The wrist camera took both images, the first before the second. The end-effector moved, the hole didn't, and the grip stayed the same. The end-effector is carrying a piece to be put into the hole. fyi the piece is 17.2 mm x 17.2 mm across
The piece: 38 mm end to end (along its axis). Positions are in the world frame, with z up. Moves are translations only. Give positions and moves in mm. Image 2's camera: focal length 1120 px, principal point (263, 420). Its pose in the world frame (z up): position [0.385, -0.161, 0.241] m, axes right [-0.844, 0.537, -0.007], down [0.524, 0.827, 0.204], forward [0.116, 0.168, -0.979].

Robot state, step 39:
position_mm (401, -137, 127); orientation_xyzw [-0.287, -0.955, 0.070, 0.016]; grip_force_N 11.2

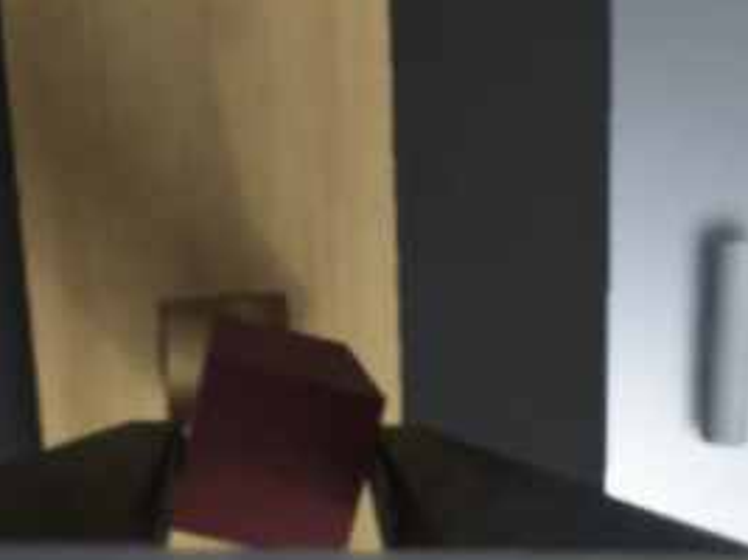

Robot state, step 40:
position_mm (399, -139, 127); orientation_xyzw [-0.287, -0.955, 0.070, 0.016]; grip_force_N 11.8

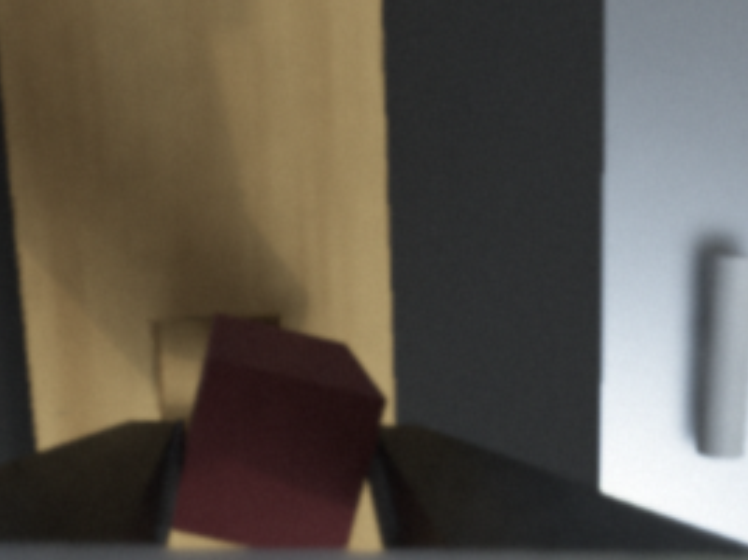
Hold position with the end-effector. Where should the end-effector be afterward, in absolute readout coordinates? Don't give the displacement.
(399, -139, 127)
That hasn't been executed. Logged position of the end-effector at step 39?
(401, -137, 127)
